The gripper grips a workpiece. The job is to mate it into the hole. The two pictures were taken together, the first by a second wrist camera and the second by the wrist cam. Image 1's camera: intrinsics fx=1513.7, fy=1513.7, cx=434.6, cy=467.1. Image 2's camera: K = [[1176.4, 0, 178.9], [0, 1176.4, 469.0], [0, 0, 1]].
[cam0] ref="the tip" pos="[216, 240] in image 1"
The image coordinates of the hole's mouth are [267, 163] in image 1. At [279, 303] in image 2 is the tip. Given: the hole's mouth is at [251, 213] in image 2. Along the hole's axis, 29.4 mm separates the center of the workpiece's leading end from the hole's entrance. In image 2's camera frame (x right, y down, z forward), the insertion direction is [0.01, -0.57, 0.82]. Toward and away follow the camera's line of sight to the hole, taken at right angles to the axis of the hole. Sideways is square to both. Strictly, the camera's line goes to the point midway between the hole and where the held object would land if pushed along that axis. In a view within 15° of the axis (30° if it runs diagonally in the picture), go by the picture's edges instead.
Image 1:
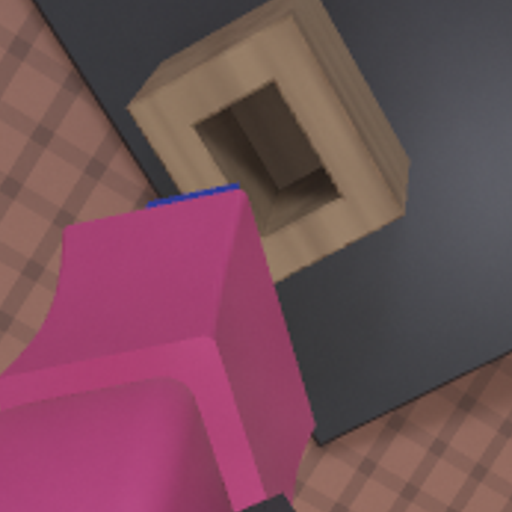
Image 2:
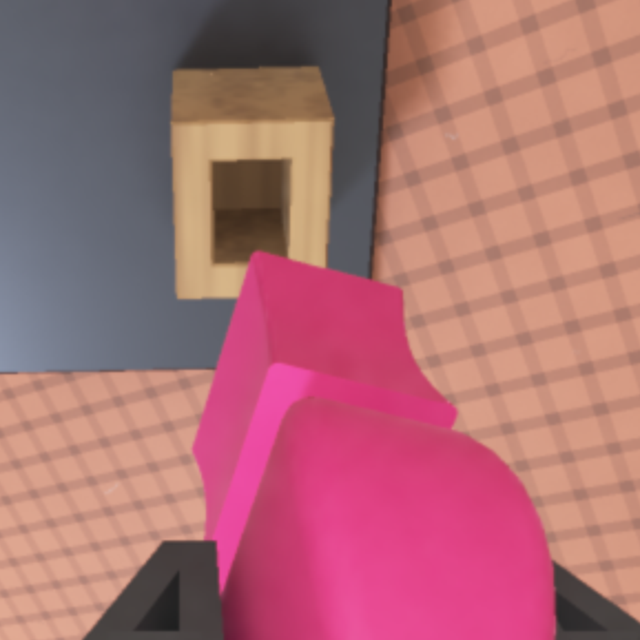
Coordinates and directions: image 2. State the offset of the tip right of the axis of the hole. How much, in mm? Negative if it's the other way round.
2

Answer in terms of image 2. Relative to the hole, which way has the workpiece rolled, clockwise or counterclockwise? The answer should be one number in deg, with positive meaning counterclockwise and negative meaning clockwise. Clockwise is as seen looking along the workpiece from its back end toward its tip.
-16

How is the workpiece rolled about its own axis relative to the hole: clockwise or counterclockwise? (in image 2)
clockwise

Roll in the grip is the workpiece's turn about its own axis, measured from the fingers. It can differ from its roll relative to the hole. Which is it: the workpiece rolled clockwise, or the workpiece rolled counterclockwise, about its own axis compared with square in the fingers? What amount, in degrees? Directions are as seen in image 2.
clockwise, 15 deg

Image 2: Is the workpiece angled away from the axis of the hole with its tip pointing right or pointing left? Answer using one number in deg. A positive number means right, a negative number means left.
-1

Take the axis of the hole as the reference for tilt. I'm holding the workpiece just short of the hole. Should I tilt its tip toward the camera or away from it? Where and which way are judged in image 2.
Toward the camera.

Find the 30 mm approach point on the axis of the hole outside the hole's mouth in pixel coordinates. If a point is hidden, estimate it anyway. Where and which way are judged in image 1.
[238, 237]

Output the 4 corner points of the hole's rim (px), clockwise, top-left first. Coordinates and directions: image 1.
[192, 127], [273, 82], [340, 197], [261, 240]

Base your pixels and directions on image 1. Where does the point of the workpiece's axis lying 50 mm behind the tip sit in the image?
[157, 481]

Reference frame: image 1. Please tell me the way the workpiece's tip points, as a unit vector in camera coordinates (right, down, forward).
[-0.02, -0.53, 0.85]

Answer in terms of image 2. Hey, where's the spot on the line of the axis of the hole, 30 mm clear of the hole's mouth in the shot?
[261, 301]

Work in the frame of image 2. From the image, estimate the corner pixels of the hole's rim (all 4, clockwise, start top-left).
[212, 161], [292, 159], [289, 262], [213, 264]

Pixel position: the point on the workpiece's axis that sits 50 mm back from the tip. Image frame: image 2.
[317, 492]

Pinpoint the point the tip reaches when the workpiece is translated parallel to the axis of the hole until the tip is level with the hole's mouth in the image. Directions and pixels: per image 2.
[267, 217]

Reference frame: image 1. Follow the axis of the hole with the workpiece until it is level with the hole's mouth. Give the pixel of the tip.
[247, 167]
